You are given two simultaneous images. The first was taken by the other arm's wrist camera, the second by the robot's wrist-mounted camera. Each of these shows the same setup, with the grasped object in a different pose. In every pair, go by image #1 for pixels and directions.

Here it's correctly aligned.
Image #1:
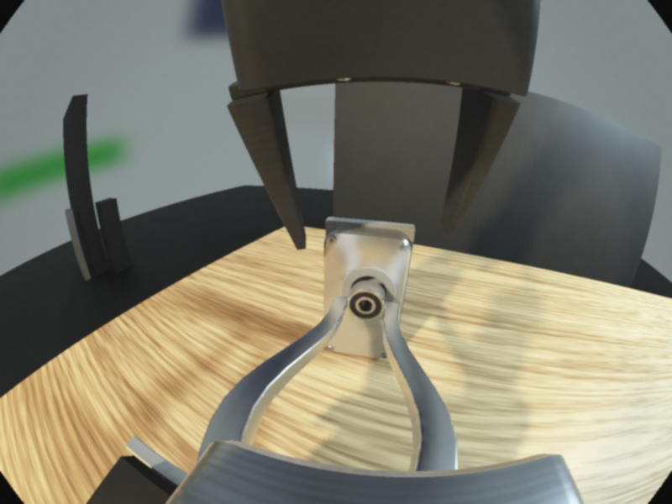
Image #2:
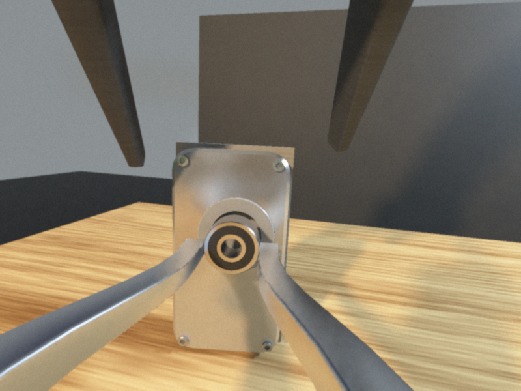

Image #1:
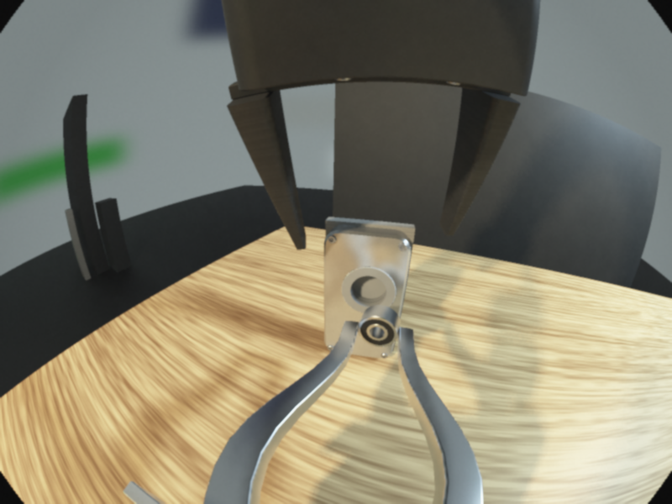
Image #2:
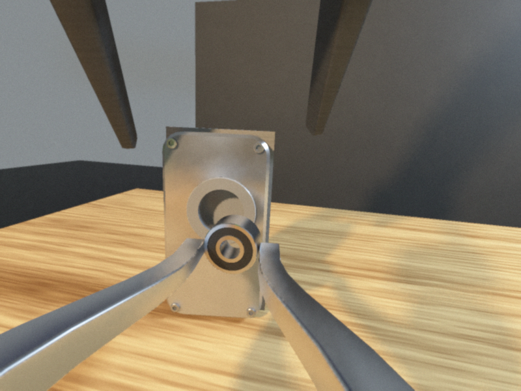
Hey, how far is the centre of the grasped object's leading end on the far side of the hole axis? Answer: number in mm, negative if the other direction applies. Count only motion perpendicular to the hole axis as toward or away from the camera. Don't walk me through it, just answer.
5.3
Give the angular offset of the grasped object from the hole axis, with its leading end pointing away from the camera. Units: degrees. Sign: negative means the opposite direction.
-3
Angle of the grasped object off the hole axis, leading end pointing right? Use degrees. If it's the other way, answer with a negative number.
8
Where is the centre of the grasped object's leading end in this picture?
(381, 320)

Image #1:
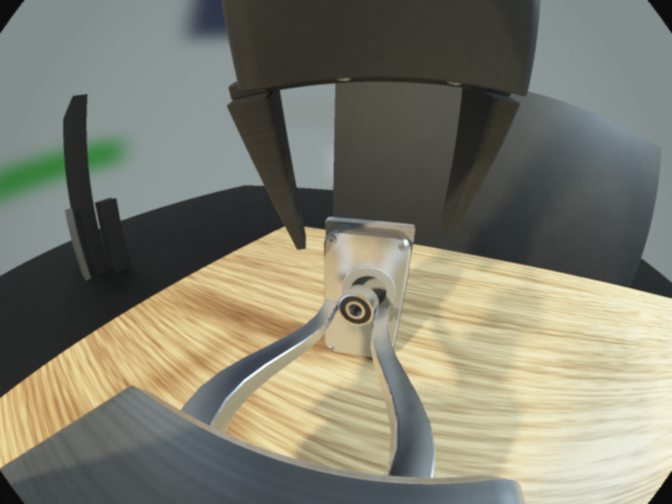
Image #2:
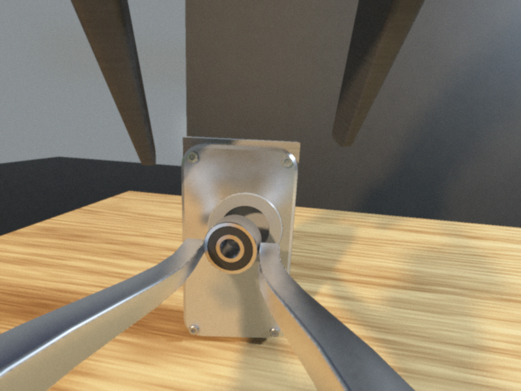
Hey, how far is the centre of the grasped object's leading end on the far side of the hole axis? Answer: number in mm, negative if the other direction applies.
1.4
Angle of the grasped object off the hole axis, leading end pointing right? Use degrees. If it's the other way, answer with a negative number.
11
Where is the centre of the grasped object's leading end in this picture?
(360, 301)

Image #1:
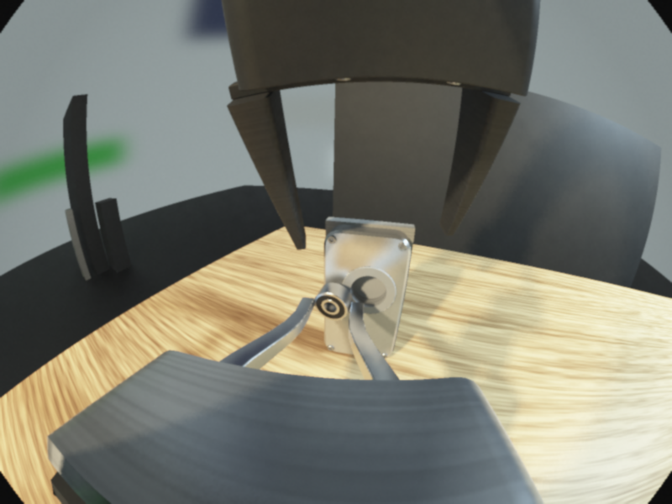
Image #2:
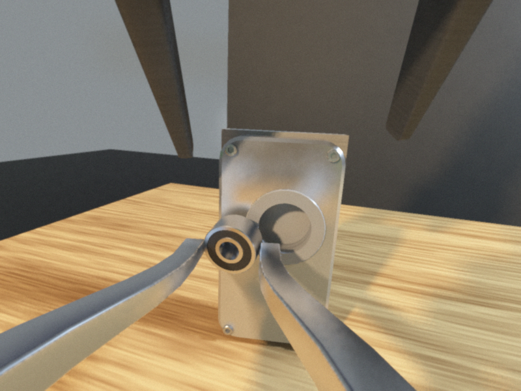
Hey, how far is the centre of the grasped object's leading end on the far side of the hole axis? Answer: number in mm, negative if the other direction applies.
8.5
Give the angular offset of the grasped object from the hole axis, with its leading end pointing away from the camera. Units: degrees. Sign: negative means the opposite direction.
-9
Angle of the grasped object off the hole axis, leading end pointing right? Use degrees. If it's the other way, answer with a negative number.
6
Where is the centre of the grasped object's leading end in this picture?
(336, 296)

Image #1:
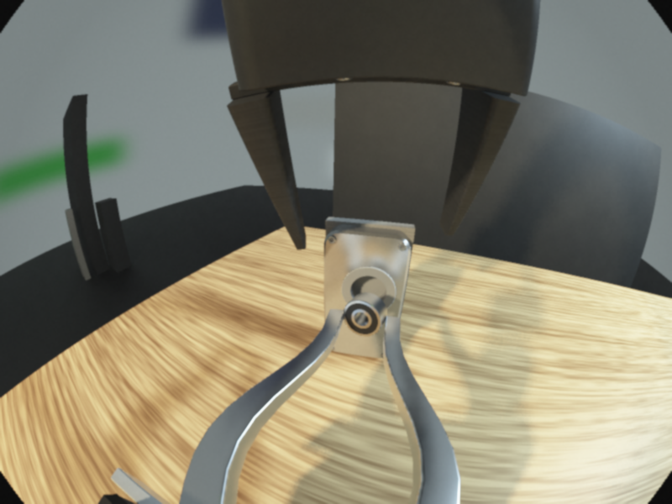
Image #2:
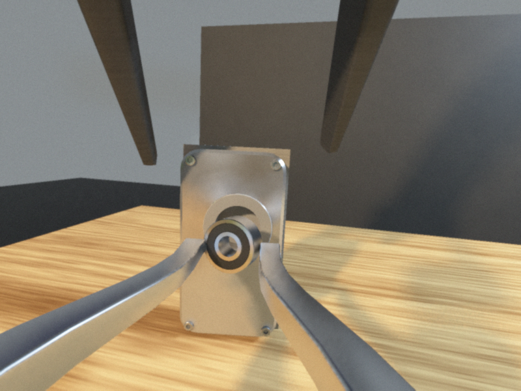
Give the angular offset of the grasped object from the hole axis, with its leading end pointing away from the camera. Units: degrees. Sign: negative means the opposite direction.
4
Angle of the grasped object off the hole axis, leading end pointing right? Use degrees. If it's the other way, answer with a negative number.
16
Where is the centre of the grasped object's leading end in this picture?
(368, 310)
